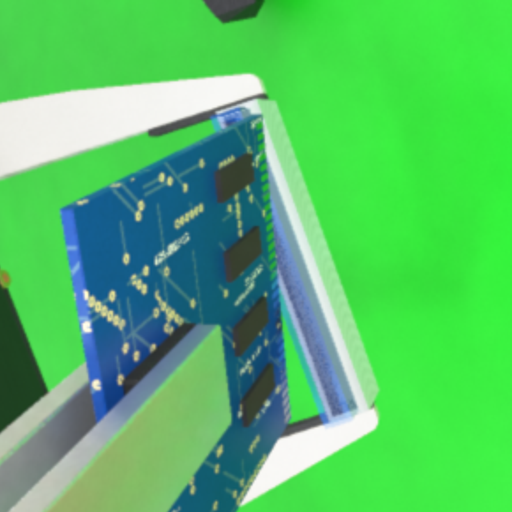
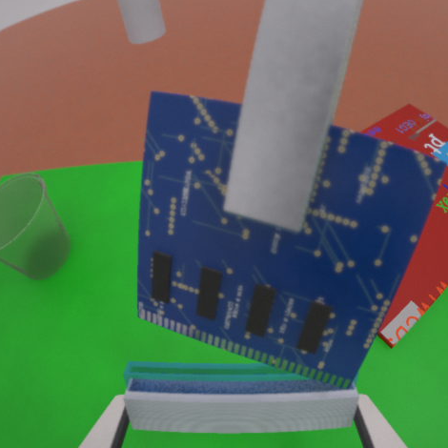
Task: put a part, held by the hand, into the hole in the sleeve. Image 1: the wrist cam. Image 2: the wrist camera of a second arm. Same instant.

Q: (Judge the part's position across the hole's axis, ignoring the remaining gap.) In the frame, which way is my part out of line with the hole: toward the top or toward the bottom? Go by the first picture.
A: top
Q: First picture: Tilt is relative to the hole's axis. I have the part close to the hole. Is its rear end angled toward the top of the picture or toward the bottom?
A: Bottom
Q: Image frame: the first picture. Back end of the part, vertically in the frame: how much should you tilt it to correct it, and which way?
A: 11°, up
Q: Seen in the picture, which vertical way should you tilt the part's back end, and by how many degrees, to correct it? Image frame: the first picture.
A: Up, 11°
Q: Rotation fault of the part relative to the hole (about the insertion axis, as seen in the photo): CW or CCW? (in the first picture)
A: CW
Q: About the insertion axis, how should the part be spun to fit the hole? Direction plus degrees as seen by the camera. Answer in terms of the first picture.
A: CCW 18°
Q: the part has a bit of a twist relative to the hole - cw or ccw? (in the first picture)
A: cw
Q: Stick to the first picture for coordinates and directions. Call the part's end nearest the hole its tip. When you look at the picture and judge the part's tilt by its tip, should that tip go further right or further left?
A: The tip should go further left.
